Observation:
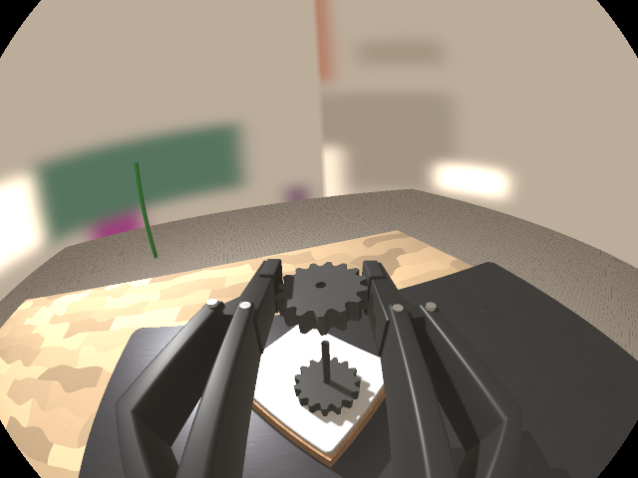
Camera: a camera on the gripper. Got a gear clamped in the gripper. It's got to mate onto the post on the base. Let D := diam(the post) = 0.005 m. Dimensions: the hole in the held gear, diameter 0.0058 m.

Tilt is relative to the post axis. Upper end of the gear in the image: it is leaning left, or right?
left
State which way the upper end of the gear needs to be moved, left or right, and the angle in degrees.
Right, 4 degrees
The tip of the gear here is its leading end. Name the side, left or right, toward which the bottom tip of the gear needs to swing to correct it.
left
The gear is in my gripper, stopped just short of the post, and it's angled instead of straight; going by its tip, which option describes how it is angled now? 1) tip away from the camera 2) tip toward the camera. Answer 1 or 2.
1
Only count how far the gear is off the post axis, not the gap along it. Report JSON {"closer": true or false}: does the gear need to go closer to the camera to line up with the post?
{"closer": true}
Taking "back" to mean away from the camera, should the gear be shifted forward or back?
forward
